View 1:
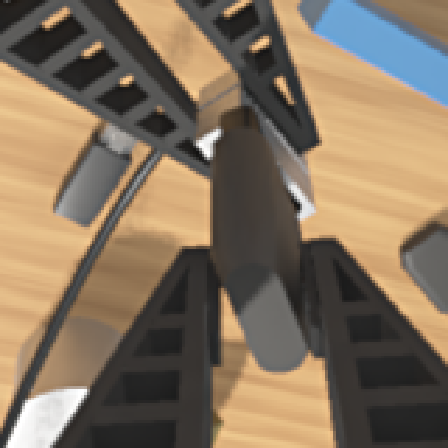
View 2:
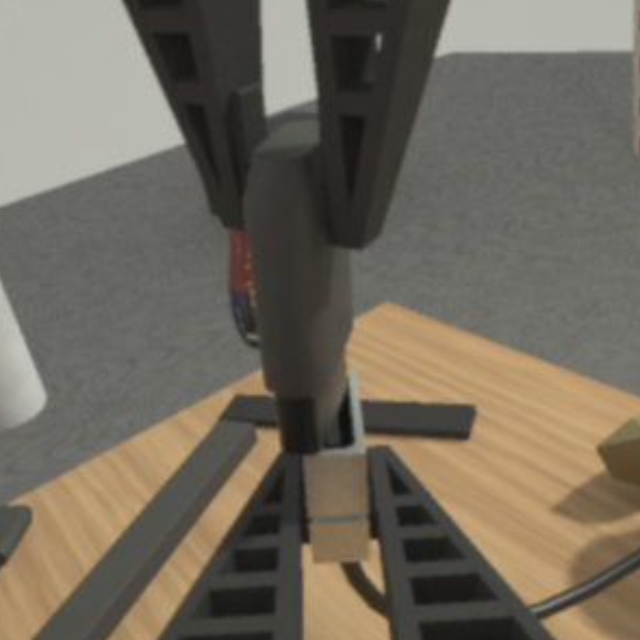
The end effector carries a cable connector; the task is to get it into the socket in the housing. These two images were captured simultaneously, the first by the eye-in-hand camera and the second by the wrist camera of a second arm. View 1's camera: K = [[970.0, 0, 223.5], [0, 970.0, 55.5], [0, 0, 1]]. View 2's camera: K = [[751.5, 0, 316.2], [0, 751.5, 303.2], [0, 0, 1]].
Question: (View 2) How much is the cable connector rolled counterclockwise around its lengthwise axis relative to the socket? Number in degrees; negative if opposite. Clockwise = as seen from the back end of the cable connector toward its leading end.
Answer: -16
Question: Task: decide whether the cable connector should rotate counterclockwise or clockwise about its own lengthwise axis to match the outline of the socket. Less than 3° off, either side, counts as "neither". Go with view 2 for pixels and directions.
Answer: counterclockwise
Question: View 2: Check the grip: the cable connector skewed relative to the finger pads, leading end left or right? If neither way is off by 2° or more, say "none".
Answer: none
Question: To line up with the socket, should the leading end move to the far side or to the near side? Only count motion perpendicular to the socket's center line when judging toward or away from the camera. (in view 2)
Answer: far side
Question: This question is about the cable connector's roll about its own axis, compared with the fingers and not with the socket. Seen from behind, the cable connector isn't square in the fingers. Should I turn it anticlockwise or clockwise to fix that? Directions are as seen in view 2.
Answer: clockwise
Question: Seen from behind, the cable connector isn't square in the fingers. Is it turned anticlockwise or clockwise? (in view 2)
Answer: anticlockwise
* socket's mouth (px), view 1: (257, 177)
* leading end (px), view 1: (254, 158)
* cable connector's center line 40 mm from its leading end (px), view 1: (264, 299)
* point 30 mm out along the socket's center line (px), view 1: (265, 277)
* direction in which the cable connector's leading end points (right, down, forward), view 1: [-0.01, -0.39, 0.92]
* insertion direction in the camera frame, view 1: [-0.01, -0.39, 0.92]
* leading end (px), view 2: (316, 414)
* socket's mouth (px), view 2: (331, 408)
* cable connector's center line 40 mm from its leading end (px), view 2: (297, 171)
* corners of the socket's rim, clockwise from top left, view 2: (309, 374), (348, 372), (356, 448), (311, 451)
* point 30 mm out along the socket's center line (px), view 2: (320, 242)
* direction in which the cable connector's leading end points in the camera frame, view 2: [0.06, 0.89, 0.46]
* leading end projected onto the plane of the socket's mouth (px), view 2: (317, 427)
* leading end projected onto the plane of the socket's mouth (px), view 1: (253, 151)
